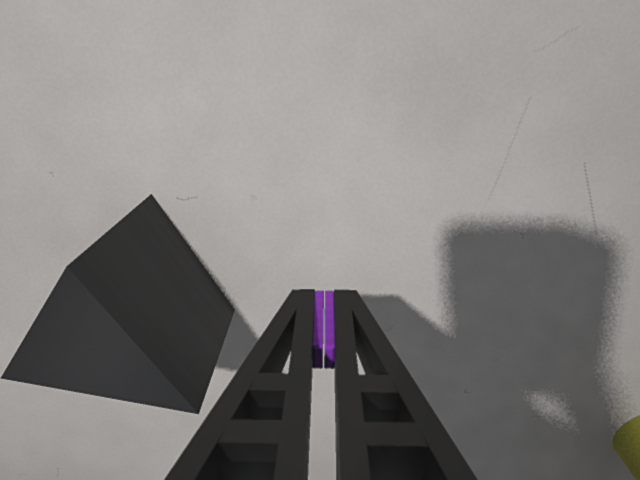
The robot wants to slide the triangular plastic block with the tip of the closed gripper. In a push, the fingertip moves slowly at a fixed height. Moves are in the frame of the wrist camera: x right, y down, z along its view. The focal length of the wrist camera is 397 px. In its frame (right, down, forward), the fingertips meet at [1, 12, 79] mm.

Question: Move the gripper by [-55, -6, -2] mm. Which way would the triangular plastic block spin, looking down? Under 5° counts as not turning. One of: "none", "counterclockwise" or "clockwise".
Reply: counterclockwise

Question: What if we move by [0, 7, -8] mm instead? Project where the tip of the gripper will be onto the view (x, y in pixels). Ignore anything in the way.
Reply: [324, 344]
